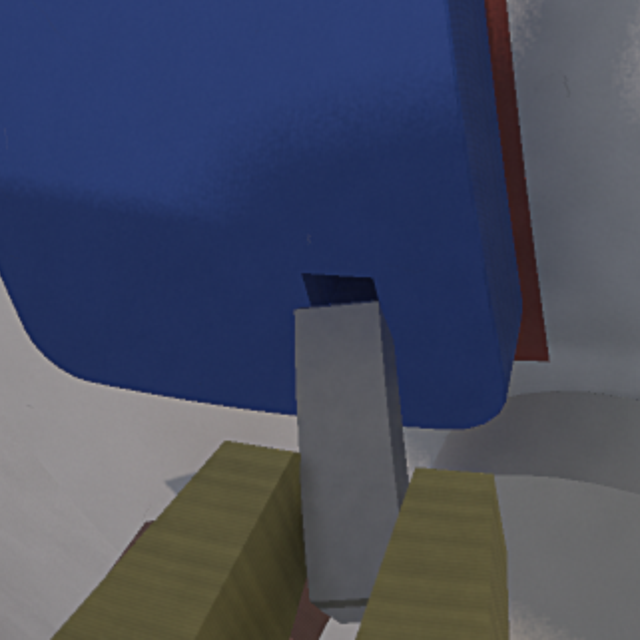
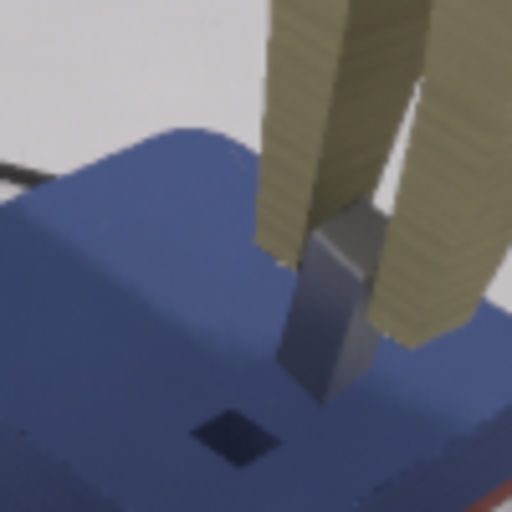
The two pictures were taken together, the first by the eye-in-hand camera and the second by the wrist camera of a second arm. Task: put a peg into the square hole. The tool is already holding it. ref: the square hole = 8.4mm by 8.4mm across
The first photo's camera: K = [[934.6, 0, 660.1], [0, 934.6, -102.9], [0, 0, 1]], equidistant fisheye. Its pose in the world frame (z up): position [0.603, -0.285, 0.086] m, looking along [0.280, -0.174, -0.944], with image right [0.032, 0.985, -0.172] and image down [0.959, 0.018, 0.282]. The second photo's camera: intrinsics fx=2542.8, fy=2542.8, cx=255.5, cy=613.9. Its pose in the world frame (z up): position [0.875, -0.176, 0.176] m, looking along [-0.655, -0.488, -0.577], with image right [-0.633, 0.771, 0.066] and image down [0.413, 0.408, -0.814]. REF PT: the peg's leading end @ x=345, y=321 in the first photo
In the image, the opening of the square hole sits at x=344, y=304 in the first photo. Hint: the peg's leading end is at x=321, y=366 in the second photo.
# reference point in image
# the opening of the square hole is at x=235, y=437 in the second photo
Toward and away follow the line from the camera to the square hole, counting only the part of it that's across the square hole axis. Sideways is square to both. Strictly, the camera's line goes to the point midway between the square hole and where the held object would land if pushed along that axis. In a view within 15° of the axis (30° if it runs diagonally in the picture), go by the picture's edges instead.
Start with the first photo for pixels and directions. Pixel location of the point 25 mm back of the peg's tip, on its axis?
x=366, y=570

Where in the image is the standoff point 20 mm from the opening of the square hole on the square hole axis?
x=289, y=436

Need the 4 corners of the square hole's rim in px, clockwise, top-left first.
x=301, y=272, x=373, y=277, x=387, y=334, x=317, y=329

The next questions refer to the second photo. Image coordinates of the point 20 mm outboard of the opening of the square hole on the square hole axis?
x=270, y=301

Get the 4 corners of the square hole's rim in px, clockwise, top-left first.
x=187, y=432, x=232, y=407, x=284, y=443, x=239, y=469

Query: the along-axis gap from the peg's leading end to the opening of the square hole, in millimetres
10.5 mm

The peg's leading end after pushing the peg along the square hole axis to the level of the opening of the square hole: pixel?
x=303, y=436

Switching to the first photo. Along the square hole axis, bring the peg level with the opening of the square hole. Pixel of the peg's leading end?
x=372, y=256

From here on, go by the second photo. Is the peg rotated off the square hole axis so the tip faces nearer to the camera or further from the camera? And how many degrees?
further, 24 degrees

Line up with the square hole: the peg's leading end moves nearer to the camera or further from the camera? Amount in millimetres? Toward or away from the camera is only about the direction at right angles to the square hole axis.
nearer, 3.7 mm

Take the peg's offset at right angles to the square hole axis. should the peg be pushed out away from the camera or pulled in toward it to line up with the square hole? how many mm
pulled in toward the camera, 3.7 mm

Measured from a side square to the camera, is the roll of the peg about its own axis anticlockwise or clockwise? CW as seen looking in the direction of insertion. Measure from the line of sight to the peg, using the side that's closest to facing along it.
clockwise

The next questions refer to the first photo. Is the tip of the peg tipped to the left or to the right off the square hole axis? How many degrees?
left, 21 degrees

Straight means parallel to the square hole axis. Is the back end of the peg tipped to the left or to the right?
right

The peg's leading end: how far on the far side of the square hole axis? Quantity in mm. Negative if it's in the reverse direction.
-8.5

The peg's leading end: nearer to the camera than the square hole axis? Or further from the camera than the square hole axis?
nearer
